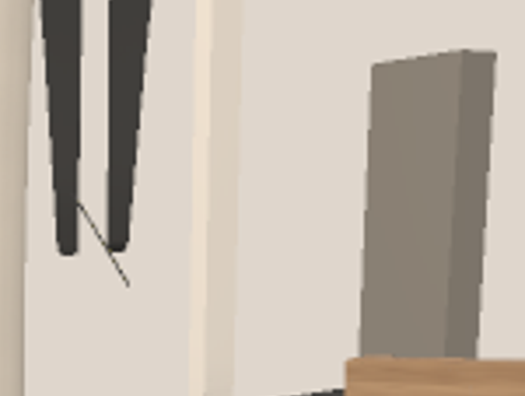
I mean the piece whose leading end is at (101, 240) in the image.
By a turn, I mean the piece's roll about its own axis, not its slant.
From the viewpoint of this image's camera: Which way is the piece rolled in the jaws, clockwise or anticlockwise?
anticlockwise

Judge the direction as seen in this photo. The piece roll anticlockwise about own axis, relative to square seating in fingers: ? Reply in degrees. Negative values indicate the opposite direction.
30

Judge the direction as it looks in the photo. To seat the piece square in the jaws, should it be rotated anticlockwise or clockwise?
clockwise

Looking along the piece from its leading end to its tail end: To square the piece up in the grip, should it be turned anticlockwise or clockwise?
clockwise
